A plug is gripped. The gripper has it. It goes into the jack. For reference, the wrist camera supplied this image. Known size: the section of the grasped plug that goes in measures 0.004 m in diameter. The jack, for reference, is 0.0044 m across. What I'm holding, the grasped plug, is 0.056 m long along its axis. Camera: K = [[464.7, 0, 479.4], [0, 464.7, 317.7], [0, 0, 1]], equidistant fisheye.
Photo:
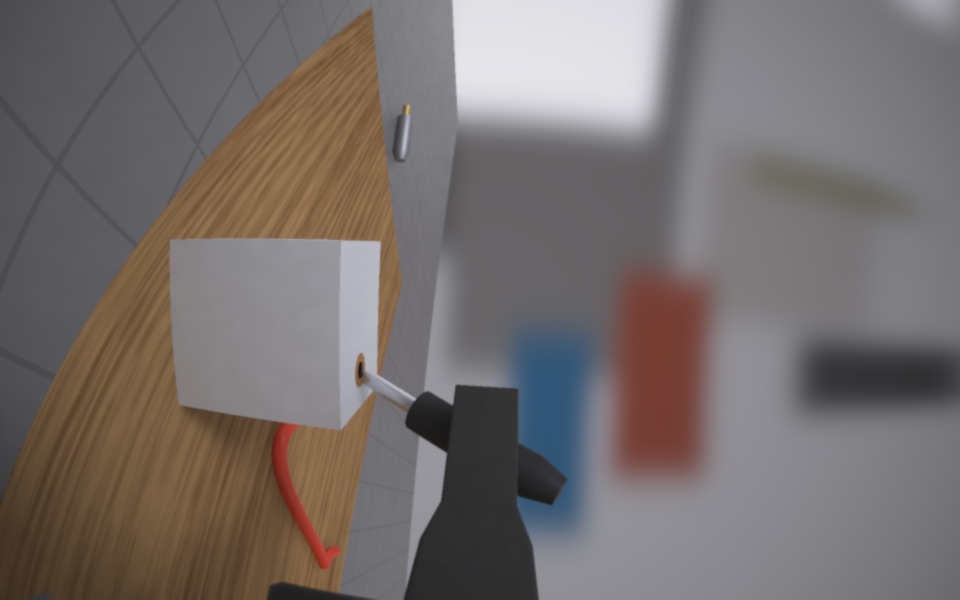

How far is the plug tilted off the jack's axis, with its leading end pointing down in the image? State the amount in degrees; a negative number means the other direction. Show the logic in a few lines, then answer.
Leading end at (364, 375)
50 mm back along its center line: (535, 478)
If it were straight, that would be at (561, 389)
The difference has a component of 83.7 px down in the image
At about 4.23 px/mm, that's 83.7 / 4.23 = 19.8 mm
Its back end leans asin(19.8 / 50) = 23° that way, so its leading end points up in the image
So: -23
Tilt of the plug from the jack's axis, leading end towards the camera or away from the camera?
Away
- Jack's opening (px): (360, 370)
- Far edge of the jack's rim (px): (362, 370)
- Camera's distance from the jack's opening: 11.9 cm
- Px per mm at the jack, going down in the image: 4.0
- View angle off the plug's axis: 58 degrees
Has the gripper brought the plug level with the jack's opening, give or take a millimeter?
Yes
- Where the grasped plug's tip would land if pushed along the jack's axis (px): (361, 375)
